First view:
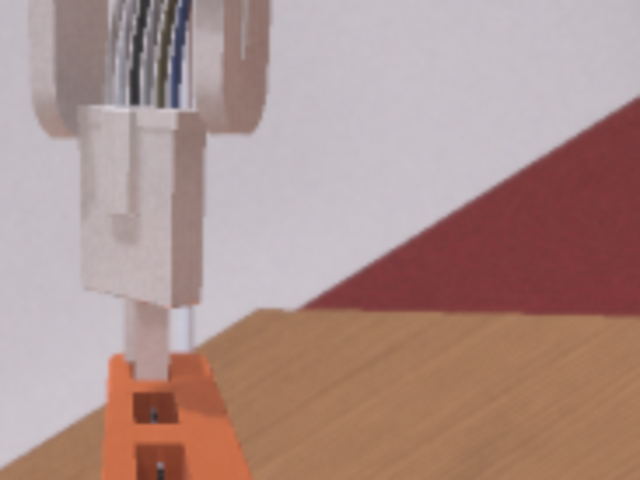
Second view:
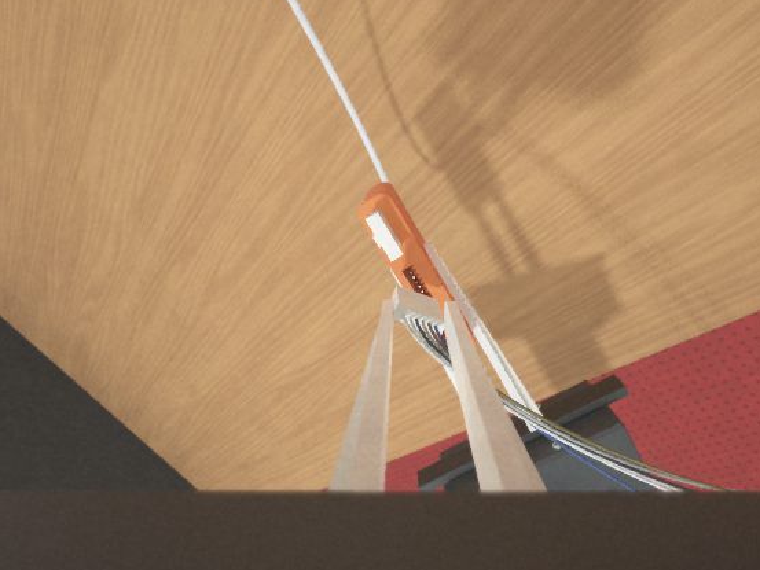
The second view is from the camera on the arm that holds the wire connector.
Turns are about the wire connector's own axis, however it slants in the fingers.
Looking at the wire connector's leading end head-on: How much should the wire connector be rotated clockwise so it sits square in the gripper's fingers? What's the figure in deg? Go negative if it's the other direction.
21

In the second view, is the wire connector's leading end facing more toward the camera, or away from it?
Away

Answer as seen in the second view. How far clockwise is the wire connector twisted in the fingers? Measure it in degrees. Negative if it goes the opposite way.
21

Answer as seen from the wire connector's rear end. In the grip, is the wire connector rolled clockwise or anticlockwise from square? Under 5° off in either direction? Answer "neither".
Clockwise

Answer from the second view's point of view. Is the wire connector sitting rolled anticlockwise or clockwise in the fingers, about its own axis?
Clockwise
